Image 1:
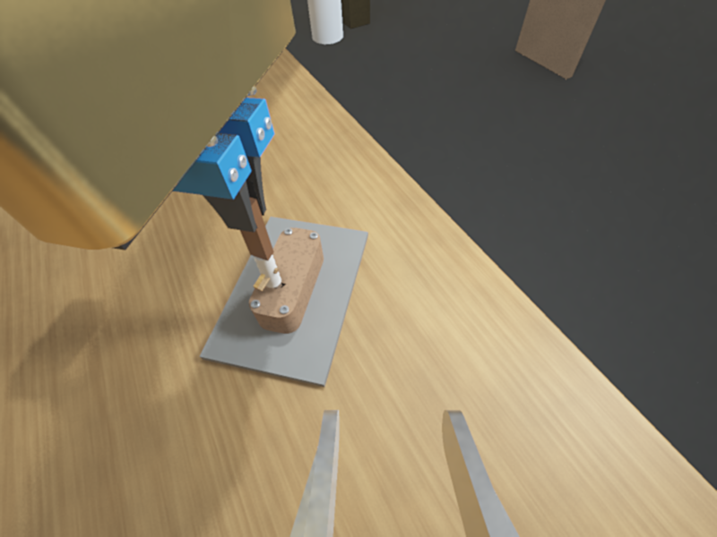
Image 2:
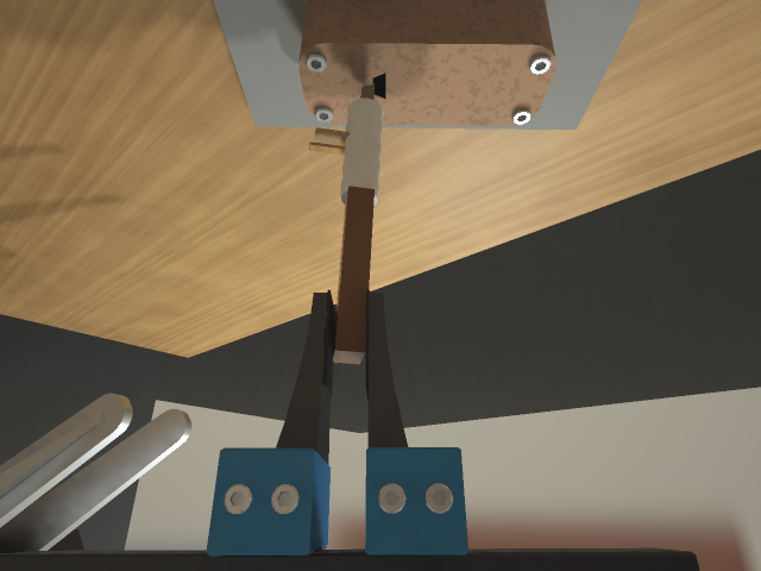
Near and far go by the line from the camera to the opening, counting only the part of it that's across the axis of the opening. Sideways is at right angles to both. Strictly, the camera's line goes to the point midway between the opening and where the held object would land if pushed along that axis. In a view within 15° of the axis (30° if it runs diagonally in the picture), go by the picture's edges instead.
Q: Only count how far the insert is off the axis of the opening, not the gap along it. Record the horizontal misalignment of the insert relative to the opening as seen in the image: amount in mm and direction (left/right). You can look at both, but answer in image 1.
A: 3 mm left
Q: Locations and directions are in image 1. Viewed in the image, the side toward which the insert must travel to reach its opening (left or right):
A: Right
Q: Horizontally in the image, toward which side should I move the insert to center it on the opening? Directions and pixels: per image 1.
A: The right.
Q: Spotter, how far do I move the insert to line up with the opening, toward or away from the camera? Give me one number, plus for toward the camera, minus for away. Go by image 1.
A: -2 mm
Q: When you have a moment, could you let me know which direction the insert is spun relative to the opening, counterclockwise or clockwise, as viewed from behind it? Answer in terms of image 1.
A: Clockwise
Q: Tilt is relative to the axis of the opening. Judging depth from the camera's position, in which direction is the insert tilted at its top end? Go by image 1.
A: Toward the camera's position
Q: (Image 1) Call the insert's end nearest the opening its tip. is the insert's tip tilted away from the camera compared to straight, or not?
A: yes
